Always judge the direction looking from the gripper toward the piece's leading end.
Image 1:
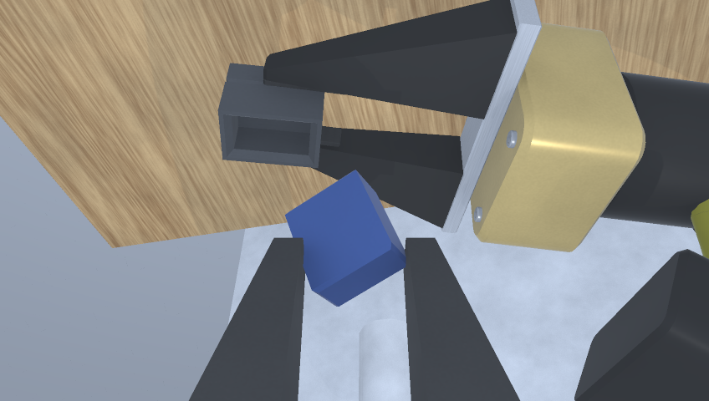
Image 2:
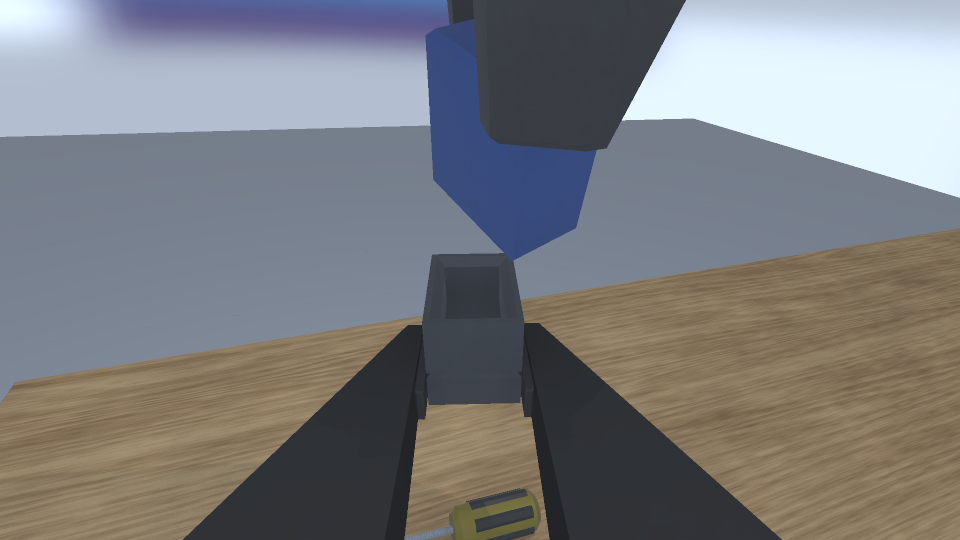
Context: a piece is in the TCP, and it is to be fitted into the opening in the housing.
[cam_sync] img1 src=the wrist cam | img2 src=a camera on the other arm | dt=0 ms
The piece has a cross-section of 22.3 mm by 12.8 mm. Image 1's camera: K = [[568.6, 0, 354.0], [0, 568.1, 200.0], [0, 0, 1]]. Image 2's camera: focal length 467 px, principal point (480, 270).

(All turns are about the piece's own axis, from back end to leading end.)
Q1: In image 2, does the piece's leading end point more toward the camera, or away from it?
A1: away
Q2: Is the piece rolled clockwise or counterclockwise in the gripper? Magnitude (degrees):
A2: counterclockwise, 27 degrees
